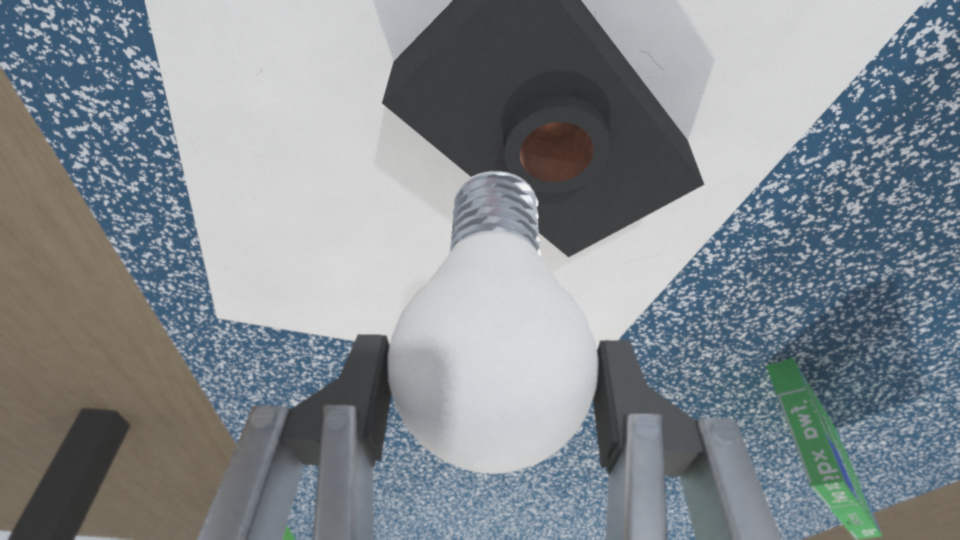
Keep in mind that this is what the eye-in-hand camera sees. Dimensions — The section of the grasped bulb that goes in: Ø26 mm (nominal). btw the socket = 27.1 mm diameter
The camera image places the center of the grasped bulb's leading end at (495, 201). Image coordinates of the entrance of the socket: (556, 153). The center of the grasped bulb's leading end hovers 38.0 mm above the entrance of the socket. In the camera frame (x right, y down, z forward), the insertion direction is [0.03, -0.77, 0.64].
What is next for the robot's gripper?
Move the grasped bulb 21.1 mm to the right and 12.5 mm further from the camera. Then slide it straight in.
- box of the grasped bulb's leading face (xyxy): [457, 171, 533, 228]
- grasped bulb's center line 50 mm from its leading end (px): (492, 340)
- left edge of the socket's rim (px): (519, 156)
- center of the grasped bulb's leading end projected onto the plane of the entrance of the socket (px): (497, 129)
